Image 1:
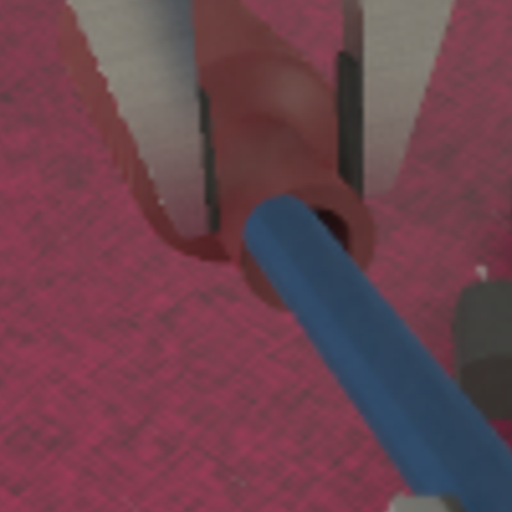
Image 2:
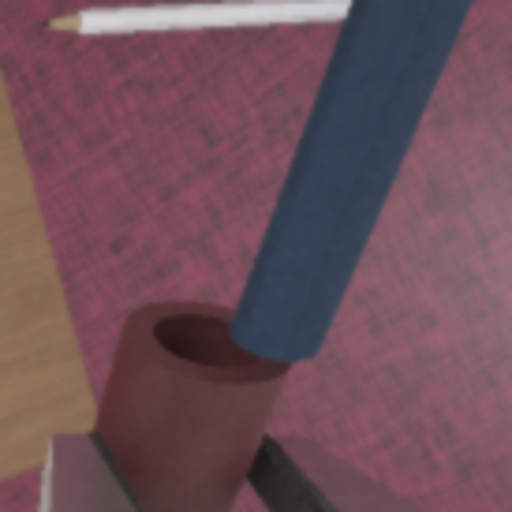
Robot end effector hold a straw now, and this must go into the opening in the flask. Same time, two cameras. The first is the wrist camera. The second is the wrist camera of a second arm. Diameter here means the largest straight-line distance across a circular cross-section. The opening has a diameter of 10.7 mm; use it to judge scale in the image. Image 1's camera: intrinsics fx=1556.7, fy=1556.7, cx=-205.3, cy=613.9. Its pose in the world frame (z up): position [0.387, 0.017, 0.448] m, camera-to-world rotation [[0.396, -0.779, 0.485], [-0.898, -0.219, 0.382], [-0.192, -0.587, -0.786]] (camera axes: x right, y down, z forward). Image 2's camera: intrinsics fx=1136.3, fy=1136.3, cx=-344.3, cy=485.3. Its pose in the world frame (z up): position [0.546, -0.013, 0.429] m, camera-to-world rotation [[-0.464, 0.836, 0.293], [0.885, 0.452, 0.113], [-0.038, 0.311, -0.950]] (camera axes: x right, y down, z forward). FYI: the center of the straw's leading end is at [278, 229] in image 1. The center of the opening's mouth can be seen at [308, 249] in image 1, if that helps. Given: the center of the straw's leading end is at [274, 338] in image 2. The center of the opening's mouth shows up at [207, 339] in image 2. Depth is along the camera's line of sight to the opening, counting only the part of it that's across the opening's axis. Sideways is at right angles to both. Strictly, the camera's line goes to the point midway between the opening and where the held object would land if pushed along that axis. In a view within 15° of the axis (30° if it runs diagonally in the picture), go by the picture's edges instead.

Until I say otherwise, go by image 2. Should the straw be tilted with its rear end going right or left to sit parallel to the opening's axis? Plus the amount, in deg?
0°
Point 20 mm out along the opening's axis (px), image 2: [272, 153]
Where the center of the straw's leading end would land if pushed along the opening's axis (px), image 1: [272, 221]

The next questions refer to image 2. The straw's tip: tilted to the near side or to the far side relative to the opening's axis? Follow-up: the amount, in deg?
0°
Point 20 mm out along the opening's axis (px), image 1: [353, 309]
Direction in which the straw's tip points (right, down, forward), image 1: [0.02, -0.53, 0.85]
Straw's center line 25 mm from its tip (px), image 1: [334, 303]
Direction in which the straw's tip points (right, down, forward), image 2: [0.00, 0.77, 0.63]
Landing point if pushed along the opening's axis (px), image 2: [264, 364]

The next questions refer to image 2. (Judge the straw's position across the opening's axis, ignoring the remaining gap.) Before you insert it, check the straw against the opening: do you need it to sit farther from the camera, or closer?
Farther
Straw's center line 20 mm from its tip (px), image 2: [353, 142]
